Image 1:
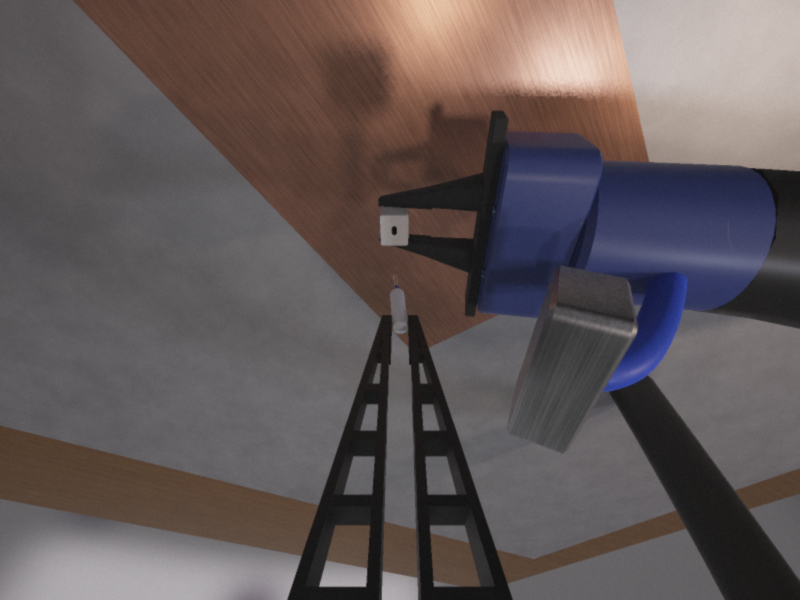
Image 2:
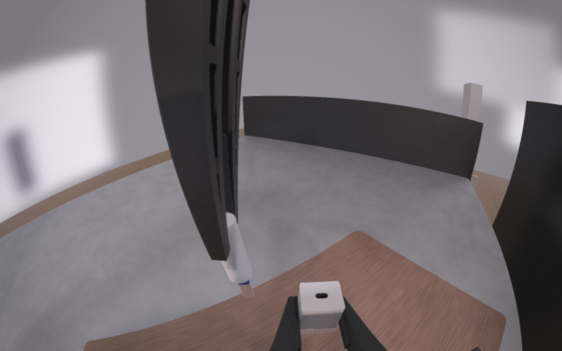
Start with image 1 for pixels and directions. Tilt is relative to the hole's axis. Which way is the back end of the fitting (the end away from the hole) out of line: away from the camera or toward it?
Away from the camera
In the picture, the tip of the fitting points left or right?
left
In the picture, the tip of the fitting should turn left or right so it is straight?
right
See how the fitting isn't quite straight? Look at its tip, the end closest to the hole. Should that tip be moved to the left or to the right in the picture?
Right
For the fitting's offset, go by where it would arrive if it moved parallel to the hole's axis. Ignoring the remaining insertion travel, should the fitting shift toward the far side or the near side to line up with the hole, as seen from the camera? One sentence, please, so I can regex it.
It should shift toward the near side.
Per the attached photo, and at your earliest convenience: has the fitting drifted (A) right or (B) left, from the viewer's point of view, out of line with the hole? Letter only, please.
A
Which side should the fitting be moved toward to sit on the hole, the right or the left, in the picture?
left
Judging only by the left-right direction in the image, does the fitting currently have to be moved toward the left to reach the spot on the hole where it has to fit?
Yes
